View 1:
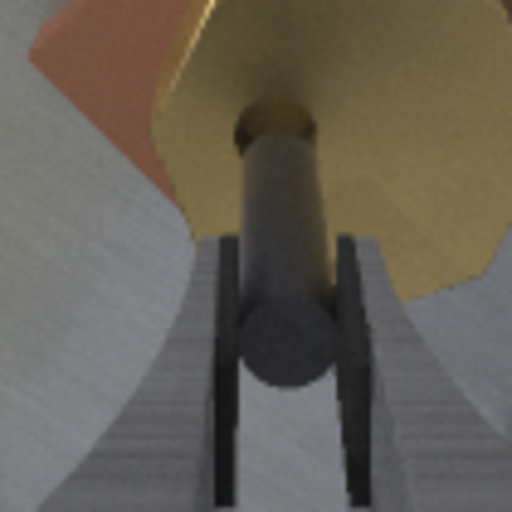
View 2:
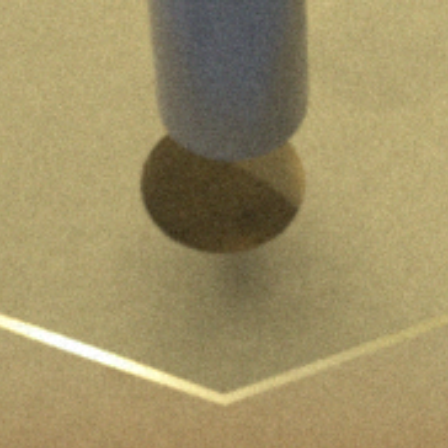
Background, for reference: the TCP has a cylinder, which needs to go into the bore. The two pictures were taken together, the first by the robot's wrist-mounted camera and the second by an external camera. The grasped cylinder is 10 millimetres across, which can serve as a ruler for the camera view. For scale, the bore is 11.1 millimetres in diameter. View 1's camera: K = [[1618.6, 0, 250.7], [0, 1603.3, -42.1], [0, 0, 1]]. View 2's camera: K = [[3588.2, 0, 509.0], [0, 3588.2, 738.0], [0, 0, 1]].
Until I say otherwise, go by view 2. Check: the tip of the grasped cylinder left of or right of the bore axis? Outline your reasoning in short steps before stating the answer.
Tip at (232, 96), bore at (223, 183)
Gap along the axis ≈ 9.5 mm
Pushed straight in, it lands at (237, 178)
Its miss has a component of 15.0 px right
Scale that way ≈ 14.91 px/mm
Offset = 15.0 / 14.91 = 1.0 mm
Final answer: right
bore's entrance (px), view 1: (276, 135)
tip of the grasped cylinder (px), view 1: (280, 168)
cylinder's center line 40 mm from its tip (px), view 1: (286, 308)
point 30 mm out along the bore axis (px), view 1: (280, 224)
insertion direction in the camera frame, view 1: [0.00, -0.23, 0.97]
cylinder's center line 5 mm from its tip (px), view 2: (229, 50)
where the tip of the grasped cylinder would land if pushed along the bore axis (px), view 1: (278, 142)
